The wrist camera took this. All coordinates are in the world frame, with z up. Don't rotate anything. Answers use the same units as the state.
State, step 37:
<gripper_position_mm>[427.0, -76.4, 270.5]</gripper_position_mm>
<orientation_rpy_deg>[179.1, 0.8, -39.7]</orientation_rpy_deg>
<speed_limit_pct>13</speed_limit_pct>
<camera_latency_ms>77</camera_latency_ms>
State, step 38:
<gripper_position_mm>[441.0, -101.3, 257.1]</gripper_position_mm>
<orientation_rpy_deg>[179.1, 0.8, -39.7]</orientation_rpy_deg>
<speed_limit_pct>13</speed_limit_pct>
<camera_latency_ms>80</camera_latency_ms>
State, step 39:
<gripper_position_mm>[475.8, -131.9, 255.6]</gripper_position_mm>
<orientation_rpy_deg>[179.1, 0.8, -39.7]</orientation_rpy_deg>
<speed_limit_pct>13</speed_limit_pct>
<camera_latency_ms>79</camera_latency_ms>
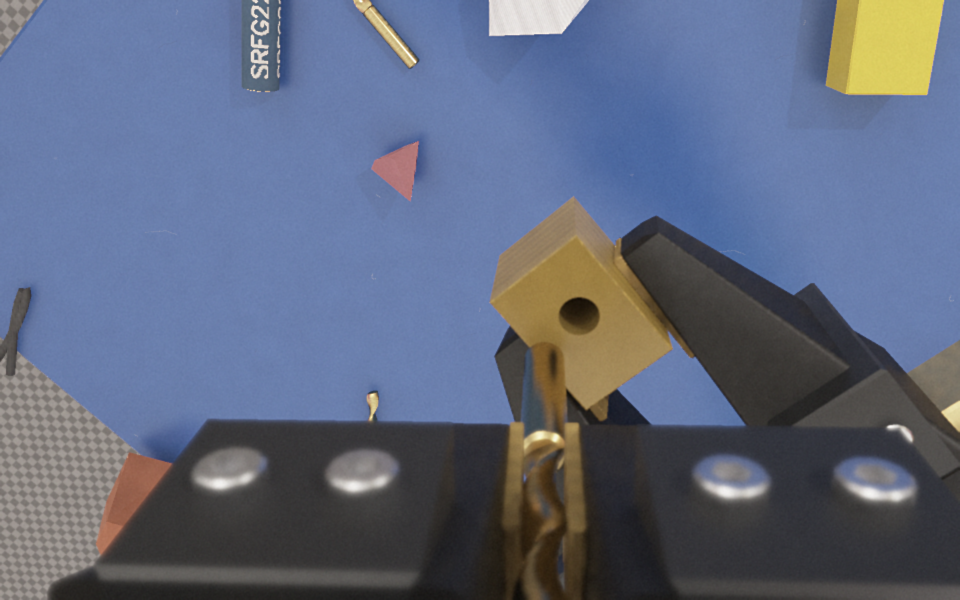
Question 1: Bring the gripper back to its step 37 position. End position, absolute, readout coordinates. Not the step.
[427.0, -76.4, 270.5]
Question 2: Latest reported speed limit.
13%
